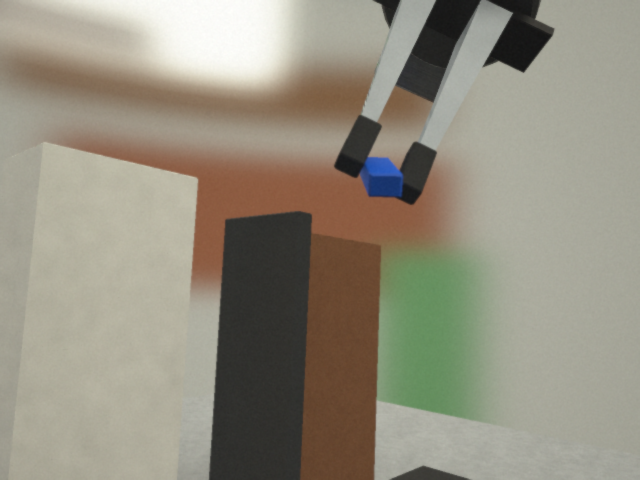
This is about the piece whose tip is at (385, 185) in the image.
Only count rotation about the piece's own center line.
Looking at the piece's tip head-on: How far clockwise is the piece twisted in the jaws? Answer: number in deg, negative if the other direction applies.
-23
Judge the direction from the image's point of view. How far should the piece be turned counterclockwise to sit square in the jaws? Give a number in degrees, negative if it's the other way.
-23
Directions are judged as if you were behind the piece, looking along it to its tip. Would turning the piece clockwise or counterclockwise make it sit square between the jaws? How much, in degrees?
Counterclockwise, 23°
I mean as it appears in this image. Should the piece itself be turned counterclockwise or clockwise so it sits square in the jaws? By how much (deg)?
Clockwise, 23°
